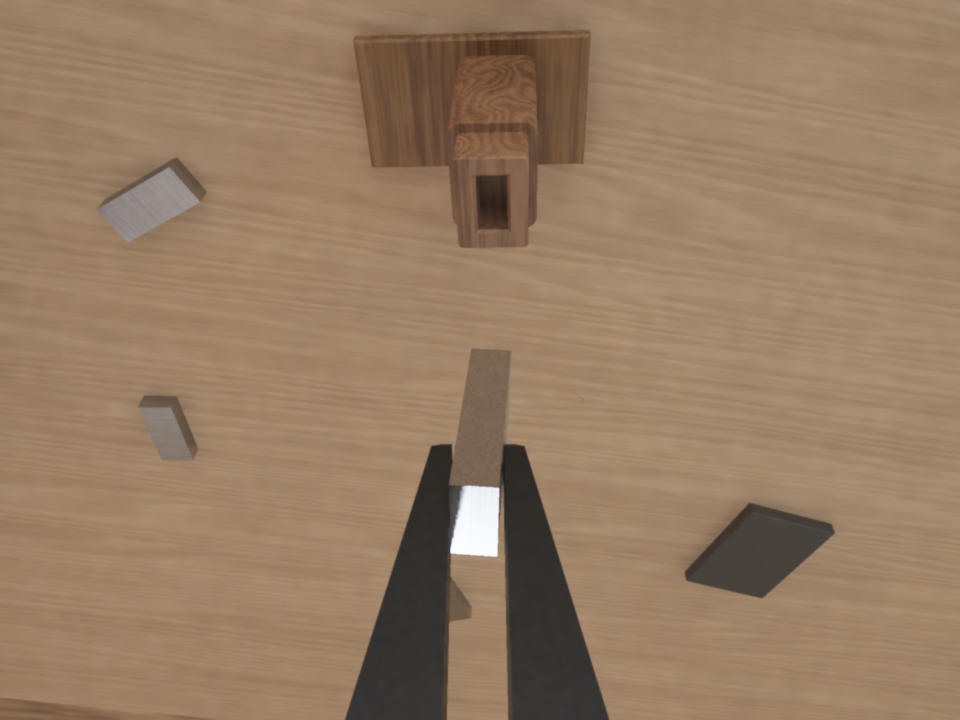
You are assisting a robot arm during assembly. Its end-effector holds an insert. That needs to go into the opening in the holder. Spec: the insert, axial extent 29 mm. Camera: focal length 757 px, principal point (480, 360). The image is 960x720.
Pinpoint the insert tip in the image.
(490, 381)
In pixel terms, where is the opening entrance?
(492, 205)
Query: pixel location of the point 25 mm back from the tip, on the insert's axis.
(476, 497)
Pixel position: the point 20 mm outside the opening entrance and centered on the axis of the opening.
(489, 259)
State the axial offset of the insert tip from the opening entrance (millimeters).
53 mm
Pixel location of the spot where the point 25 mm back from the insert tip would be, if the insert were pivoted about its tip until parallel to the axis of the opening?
(485, 511)
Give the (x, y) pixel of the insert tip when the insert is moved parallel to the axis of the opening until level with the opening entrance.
(497, 206)
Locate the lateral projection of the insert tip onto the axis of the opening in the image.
(482, 379)
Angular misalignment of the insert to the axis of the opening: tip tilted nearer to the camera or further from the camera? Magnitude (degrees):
further, 6°
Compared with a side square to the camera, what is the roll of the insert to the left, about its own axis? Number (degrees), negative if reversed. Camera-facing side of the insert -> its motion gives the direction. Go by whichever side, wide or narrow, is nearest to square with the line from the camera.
5
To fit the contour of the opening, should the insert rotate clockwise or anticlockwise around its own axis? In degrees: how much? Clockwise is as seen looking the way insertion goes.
anticlockwise, 2°
